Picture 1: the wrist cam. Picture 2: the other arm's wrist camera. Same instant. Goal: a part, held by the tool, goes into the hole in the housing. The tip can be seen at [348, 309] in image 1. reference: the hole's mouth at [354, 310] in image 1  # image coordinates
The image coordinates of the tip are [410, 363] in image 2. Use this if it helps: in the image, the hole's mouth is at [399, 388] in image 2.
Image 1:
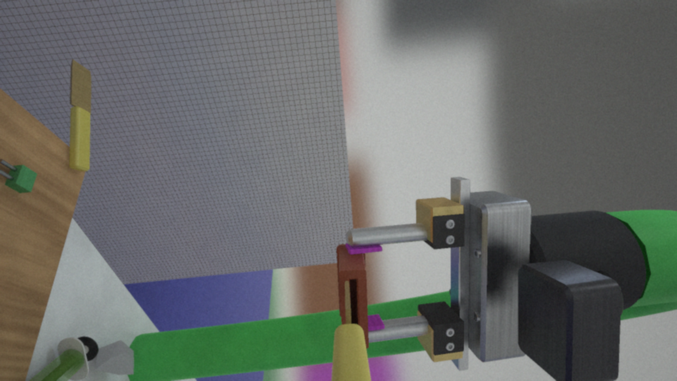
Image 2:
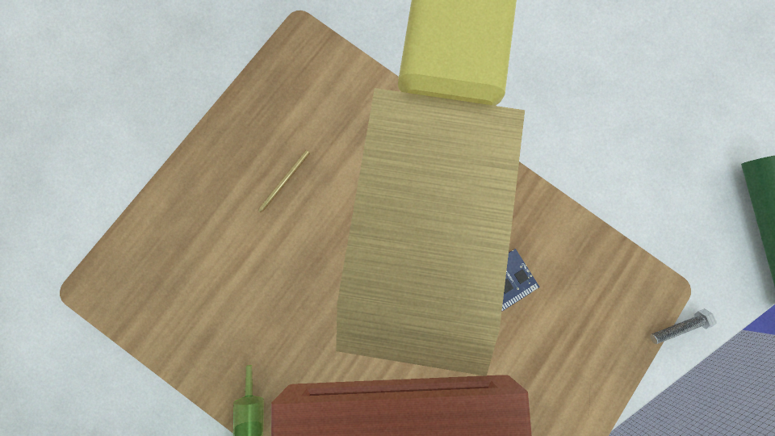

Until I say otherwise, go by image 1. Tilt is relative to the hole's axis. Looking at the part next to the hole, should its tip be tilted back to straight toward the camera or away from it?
Its tip should be tilted back toward the camera.
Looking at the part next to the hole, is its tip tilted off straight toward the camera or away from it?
Its tip is tilted off away from the camera.
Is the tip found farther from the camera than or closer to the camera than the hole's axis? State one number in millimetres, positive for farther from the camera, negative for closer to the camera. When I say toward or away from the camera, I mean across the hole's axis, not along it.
-2.2
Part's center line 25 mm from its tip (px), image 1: [348, 329]
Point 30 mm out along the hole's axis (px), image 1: [357, 349]
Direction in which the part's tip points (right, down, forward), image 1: [0.00, 0.04, 1.00]
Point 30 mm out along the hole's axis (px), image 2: [391, 205]
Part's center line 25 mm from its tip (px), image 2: [431, 218]
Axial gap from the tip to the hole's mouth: 3.3 mm
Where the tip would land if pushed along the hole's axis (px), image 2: [411, 383]
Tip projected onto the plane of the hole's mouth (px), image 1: [347, 306]
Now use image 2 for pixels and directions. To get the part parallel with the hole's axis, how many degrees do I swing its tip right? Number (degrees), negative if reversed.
11
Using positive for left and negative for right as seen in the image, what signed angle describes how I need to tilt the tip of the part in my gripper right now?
-11°
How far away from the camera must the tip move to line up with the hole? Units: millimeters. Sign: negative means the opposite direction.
-2.8
